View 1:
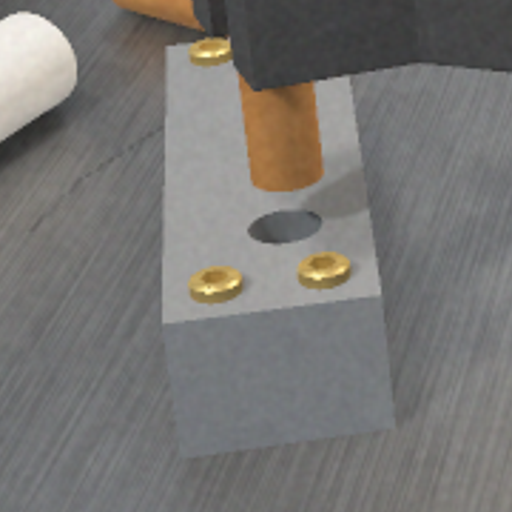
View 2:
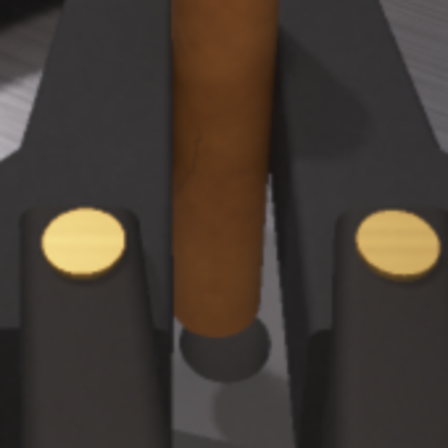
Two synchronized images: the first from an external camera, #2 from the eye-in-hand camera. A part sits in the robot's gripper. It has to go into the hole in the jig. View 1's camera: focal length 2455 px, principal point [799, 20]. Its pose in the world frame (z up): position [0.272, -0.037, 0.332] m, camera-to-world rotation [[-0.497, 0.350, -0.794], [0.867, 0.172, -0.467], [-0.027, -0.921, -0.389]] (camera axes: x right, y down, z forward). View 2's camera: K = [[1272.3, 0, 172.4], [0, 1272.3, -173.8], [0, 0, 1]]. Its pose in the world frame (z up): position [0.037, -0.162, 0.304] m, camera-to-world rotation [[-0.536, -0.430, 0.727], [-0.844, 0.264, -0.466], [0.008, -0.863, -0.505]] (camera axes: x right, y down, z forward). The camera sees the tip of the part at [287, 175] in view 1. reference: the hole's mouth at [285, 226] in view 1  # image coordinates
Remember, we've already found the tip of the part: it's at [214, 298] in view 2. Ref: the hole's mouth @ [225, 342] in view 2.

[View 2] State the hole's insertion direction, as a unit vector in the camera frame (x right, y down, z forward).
[-0.01, 0.86, 0.50]
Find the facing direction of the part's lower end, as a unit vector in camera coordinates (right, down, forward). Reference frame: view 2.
[-0.01, 0.86, 0.50]
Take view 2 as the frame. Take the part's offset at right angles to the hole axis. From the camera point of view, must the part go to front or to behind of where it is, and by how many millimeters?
To behind, 1 mm
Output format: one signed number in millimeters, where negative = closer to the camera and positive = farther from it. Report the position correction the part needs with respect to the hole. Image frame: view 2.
1
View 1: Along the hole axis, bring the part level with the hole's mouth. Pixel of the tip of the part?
[293, 229]
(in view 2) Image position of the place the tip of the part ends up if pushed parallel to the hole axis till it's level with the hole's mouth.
[212, 348]
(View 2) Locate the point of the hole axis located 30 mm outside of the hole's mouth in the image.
[236, 77]
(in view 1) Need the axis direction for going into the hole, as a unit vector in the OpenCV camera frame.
[0.03, 0.92, 0.39]
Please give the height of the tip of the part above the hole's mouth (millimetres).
6 mm
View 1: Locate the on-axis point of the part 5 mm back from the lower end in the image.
[282, 133]
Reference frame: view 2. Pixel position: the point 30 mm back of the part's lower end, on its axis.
[224, 15]
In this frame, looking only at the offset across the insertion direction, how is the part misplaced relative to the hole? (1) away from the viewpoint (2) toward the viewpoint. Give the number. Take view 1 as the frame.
2
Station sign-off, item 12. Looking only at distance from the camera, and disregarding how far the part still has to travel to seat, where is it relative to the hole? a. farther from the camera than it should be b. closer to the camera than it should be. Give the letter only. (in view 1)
b
